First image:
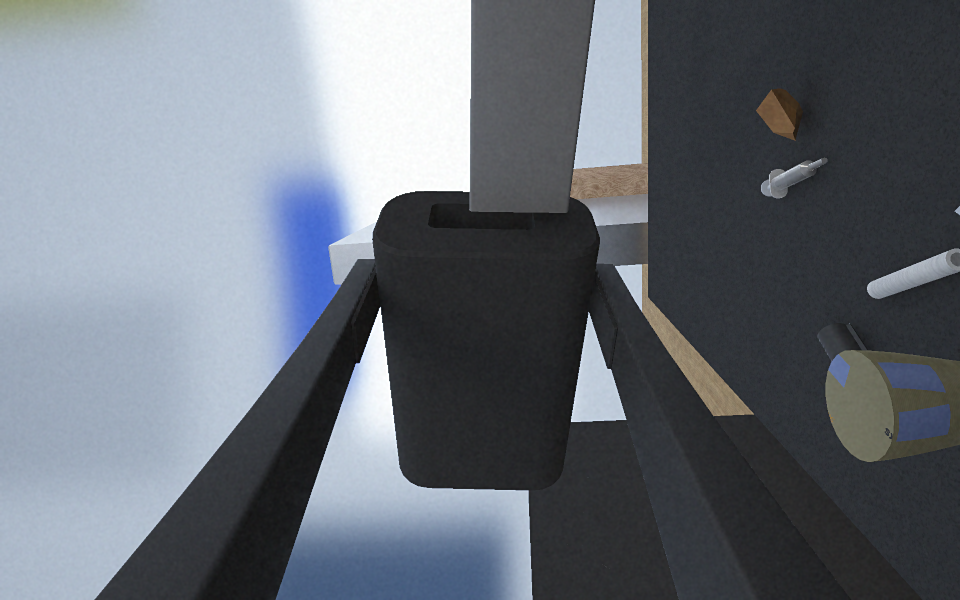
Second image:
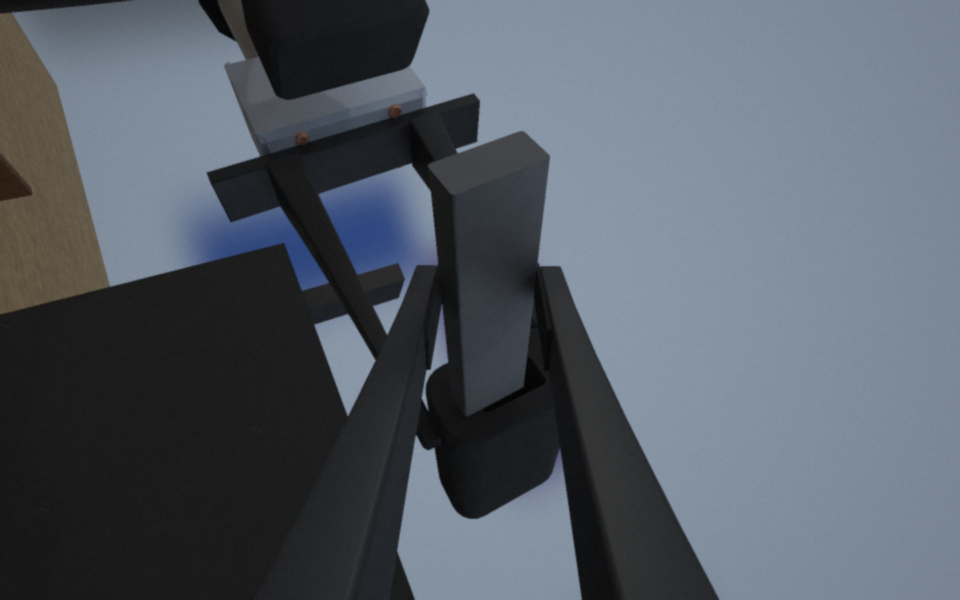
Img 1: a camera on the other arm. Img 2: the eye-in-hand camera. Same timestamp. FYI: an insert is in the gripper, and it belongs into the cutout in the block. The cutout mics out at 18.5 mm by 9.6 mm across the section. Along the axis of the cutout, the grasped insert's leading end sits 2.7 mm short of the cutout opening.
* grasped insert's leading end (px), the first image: [517, 201]
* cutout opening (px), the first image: [481, 216]
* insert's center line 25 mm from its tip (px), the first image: [527, 47]
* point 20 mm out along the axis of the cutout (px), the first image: [483, 100]
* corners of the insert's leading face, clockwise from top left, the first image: [469, 191], [562, 192], [568, 213], [469, 211]
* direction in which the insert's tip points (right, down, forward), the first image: [-0.02, 0.81, 0.59]
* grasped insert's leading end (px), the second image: [487, 389]
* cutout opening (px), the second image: [507, 383]
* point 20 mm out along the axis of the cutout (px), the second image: [511, 340]
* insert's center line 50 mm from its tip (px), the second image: [488, 252]
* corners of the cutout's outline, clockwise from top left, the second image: [467, 383], [528, 354], [548, 382], [485, 413]
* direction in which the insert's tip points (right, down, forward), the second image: [0.01, 0.62, 0.79]
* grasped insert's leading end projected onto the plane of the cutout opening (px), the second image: [487, 394]
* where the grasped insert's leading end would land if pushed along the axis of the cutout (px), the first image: [516, 216]
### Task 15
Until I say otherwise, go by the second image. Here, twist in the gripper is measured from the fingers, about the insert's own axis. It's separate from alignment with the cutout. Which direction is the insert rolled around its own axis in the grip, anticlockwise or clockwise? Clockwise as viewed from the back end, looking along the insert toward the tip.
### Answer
anticlockwise
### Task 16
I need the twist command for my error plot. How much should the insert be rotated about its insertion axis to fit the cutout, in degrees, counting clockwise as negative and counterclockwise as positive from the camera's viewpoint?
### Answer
-1.6°
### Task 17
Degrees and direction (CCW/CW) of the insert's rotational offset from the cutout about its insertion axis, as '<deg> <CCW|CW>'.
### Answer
1.6 CCW
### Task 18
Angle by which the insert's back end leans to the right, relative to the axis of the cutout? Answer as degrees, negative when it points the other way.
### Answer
-0.6
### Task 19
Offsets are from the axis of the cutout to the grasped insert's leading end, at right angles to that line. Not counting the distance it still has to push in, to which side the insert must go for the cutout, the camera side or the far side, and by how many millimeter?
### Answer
To the far side, 3.6 mm.
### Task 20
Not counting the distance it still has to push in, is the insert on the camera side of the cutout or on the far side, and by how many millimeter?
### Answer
On the camera side, 3.6 mm.
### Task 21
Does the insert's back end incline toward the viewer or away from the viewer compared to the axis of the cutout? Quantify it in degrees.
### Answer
0.0 degrees
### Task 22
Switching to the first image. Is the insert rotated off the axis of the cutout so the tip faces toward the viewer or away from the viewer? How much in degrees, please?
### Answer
away, 0.3 degrees
